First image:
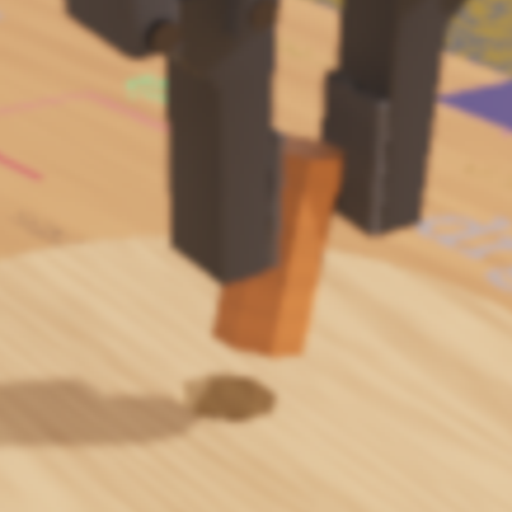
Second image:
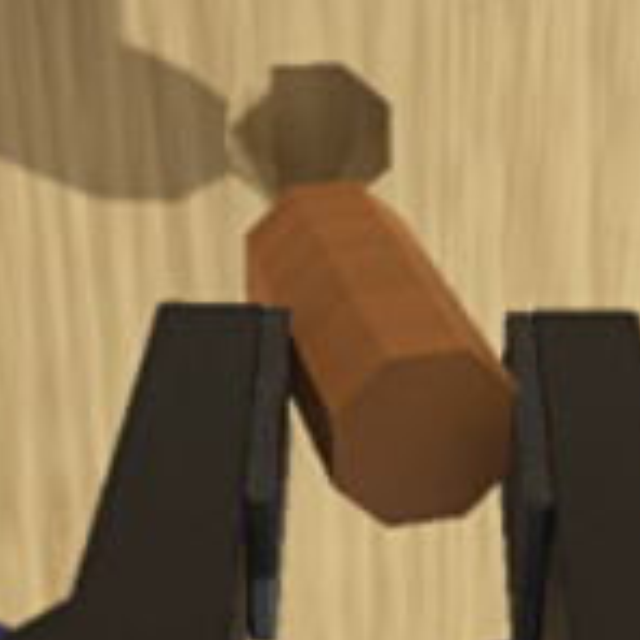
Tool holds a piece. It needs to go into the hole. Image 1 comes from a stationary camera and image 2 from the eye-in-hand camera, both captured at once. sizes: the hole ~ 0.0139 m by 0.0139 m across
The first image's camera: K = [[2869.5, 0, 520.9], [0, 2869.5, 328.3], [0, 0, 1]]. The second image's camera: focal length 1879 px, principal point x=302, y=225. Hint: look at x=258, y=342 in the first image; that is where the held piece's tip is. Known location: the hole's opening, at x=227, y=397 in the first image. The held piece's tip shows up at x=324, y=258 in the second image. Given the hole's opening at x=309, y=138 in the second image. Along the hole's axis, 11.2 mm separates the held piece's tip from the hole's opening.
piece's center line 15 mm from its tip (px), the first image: x=278, y=241
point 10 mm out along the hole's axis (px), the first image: x=232, y=336
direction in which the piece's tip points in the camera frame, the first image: [-0.21, 0.94, 0.26]
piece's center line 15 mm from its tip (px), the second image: x=372, y=343
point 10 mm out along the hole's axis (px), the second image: x=312, y=196
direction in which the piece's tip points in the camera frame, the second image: [-0.23, -0.40, 0.89]
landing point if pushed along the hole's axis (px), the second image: x=320, y=190
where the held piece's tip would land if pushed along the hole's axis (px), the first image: x=252, y=411
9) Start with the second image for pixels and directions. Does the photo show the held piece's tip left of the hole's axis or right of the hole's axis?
right
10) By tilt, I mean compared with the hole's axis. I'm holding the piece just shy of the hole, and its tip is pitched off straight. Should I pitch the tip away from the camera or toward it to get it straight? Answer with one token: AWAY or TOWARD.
TOWARD
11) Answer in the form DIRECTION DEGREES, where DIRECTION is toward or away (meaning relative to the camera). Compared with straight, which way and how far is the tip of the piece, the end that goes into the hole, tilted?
away 5
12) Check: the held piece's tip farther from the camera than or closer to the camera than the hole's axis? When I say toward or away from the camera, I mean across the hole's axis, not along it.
farther
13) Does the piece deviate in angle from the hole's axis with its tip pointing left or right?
left
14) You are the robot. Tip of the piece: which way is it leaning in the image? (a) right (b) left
b
